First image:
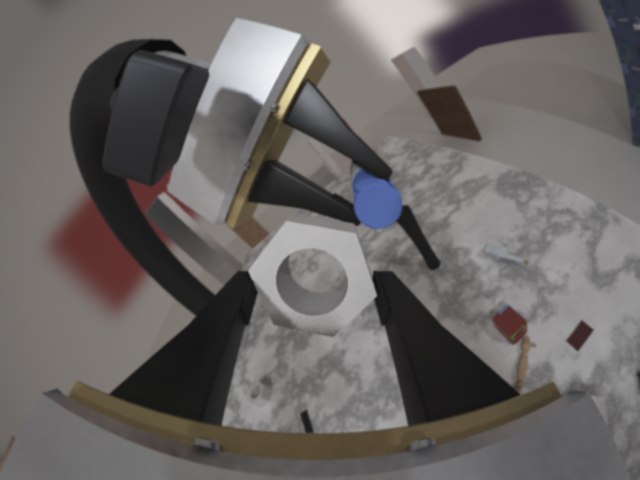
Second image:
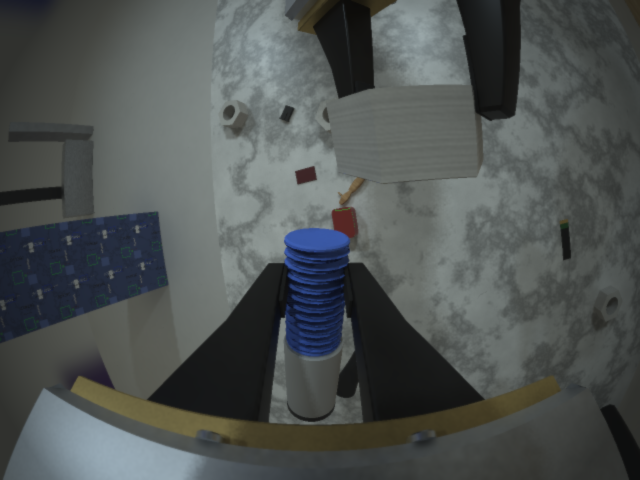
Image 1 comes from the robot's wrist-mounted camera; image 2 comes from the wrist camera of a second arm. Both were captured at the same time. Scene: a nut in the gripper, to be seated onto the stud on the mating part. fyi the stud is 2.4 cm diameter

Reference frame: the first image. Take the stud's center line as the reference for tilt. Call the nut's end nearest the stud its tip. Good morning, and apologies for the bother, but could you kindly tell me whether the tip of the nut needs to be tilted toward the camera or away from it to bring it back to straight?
Toward
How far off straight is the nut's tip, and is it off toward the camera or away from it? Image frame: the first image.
14°, away from the camera
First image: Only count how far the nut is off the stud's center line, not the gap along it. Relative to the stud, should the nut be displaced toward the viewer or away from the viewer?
Toward the viewer
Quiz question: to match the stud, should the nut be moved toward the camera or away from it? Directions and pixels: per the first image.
Toward it
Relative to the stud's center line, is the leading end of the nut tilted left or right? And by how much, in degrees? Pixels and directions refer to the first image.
Left, 1 degree
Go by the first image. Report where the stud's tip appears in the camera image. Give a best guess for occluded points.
[378, 207]
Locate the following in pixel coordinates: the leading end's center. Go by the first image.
[318, 264]
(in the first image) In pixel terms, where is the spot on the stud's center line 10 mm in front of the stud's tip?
[381, 214]
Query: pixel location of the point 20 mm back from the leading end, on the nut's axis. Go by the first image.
[311, 283]
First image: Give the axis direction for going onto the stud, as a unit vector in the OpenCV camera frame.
[0.12, -0.46, 0.88]
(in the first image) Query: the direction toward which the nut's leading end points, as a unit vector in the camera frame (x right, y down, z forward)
[0.12, -0.23, 0.97]
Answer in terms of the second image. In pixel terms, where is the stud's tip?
[317, 236]
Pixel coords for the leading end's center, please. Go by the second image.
[414, 164]
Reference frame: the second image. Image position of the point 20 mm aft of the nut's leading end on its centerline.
[406, 95]
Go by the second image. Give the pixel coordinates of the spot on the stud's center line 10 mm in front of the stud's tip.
[318, 208]
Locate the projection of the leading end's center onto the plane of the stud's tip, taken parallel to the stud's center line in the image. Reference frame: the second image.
[403, 254]
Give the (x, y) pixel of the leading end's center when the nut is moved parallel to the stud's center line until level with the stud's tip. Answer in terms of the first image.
[324, 236]
